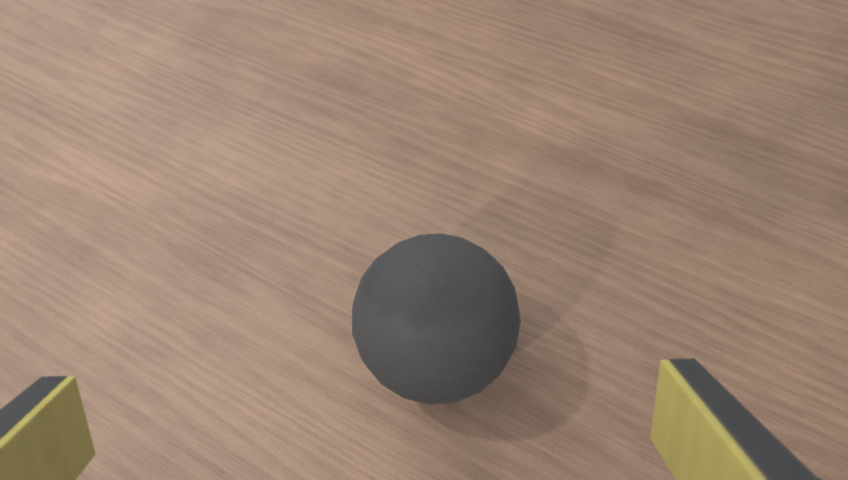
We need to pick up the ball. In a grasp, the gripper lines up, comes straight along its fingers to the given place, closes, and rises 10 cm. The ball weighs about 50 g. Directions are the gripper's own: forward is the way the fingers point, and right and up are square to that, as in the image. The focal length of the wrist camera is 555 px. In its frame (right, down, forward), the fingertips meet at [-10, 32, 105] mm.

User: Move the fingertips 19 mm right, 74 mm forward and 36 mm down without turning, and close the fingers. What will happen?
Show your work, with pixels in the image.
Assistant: Open fingertips: [290, 367] and [609, 358]
Their height above the table: 14 mm
Way in: clear.
The fingers overlap it by 26 mm from their tips.
Width at the pads: 50 mm
Once gripped, the pads press on it about 20° from head-on.
Weight: about 50 g
Center of mass: [435, 317]
The pads can hold that.
Answer: It's held firmly, and lifts cleanly.
